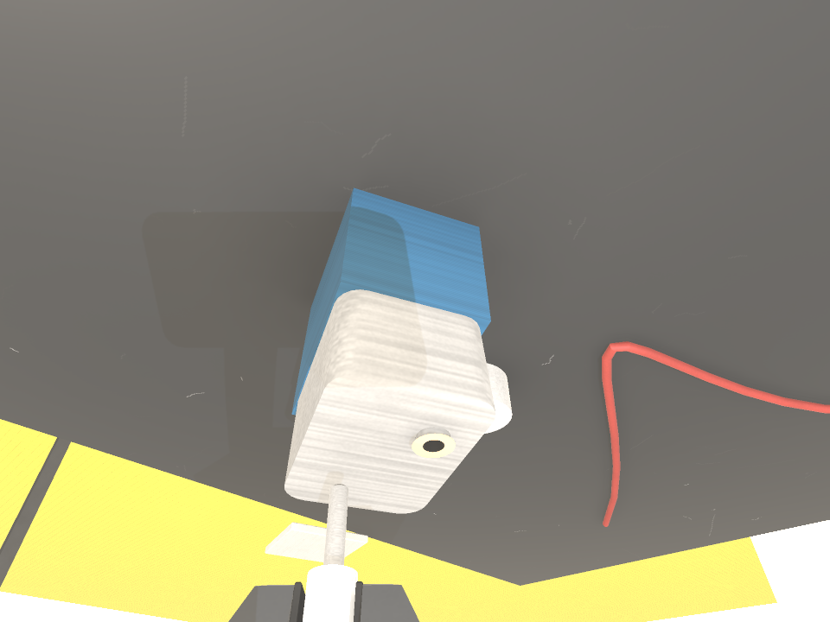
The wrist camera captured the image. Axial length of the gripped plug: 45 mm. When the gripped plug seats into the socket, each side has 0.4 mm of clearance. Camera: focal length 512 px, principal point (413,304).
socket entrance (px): (433,446)
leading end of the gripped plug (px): (339,487)
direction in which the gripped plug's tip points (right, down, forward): [-0.04, -0.67, 0.74]
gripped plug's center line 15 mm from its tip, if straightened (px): (334,558)
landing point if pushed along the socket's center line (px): (340,468)
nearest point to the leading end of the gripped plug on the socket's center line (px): (435,465)
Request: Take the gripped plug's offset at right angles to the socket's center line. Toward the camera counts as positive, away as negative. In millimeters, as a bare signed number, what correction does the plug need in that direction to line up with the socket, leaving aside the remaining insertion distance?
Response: 9
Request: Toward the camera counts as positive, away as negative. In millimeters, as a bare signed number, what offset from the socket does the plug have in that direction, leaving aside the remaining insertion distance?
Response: -9
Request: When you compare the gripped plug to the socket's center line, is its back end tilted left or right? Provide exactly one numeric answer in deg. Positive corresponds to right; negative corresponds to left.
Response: 0
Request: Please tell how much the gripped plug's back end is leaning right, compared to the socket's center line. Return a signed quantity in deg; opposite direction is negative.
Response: 0
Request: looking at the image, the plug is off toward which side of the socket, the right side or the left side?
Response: the left side
